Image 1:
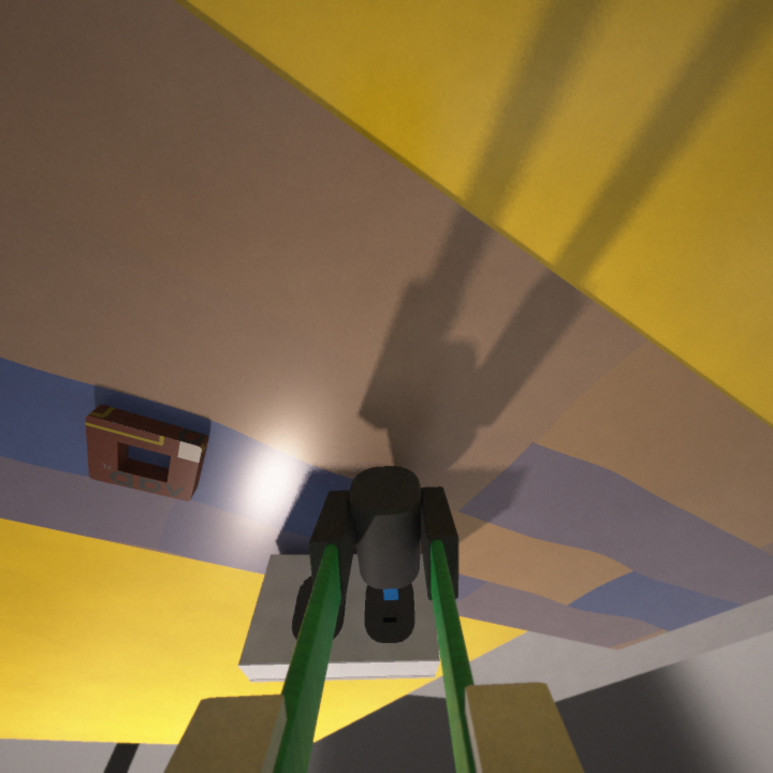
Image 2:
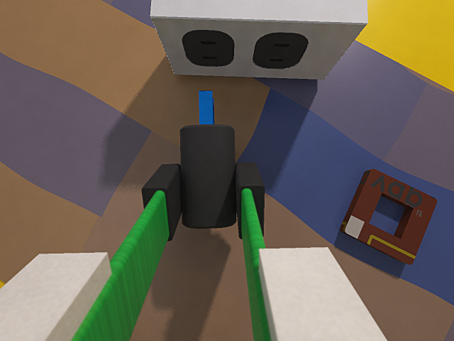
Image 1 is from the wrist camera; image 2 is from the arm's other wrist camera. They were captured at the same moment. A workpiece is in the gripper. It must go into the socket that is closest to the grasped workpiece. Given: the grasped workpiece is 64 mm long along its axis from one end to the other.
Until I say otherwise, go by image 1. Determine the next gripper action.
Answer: Tilt the workpiece's tail end 4 degrees to the right and 7 degrees nearer to the camera, pivoting on its leading end. Then slide it straight in.
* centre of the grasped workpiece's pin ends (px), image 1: (391, 584)
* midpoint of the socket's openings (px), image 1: (389, 605)
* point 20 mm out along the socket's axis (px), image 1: (390, 587)
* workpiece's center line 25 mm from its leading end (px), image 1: (389, 550)
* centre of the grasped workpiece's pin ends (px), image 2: (206, 94)
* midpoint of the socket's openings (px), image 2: (209, 50)
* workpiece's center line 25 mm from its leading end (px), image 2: (207, 145)
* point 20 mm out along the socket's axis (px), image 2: (207, 88)
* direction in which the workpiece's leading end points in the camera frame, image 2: [-0.02, -1.00, 0.00]
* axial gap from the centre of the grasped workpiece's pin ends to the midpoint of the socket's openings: 23.1 mm
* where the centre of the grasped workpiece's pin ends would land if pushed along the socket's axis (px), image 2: (208, 51)
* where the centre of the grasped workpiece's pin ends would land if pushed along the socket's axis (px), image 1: (390, 604)
